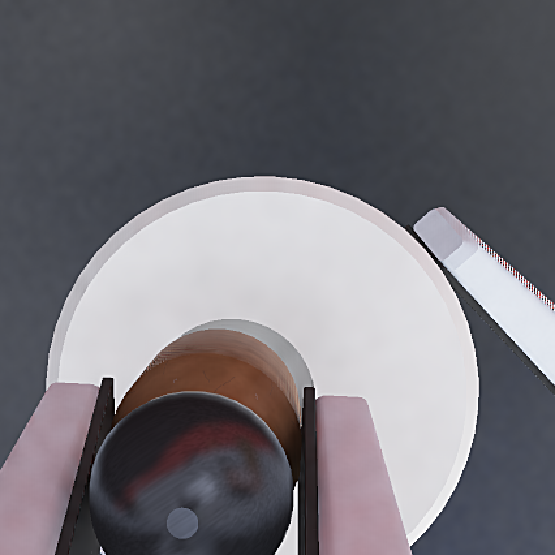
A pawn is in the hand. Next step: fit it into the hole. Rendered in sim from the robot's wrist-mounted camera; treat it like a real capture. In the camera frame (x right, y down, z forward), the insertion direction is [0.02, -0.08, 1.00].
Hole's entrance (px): (231, 402)
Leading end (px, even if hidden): (217, 410)
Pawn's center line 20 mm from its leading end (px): (206, 446)
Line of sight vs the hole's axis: 11°
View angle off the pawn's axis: 11°
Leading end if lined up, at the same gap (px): (227, 425)
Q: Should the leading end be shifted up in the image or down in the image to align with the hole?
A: Down
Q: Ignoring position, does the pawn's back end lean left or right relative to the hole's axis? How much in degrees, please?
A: Left, 1°
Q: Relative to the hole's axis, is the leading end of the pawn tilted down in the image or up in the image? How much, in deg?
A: Down, 1°
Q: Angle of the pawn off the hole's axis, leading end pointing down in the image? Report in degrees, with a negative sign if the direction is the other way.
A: 1
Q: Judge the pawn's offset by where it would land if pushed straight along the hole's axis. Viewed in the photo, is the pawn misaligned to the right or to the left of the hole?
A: Left
